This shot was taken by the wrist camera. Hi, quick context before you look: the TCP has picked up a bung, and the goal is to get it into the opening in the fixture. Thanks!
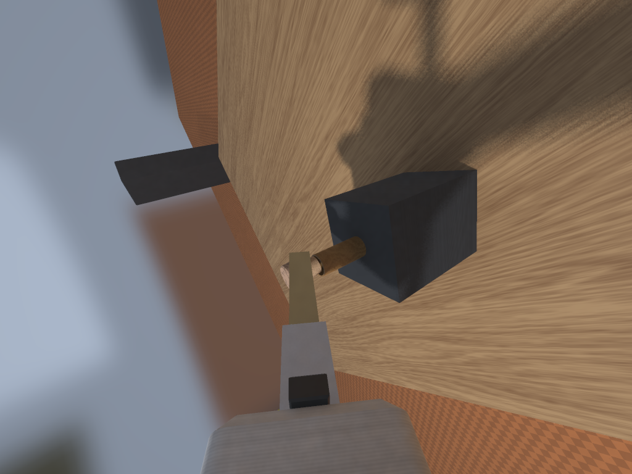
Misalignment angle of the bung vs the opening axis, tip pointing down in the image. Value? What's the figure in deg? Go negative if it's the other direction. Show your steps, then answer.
Tip at [316, 264]
20 mm back along its center line: [293, 277]
If it were straight, that would be at [293, 275]
The difference has a component of 1.8 px down in the image
At about 1.41 px/mm, that's 1.8 / 1.41 = 1.3 mm
Its tail end leans asin(1.3 / 20) = 4° that way, so its tip points up in the image
=> -4
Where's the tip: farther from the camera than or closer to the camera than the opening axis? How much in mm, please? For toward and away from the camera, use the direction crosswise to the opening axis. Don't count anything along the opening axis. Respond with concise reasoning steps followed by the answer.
Tip at [316, 264], opening at [317, 265]
Gap along the axis ≈ 6.9 mm
Pushed straight in, it lands at [324, 260]
Its miss has a component of 7.8 px closer to the camera
Scale that way ≈ 0.54 px/mm
Offset = 7.8 / 0.54 = 14.4 mm
=> closer, 14.4 mm
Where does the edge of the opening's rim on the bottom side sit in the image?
[322, 275]
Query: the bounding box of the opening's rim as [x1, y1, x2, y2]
[311, 256, 323, 275]
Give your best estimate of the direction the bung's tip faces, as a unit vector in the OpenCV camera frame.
[0.82, -0.42, 0.39]
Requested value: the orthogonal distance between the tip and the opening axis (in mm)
14.4 mm
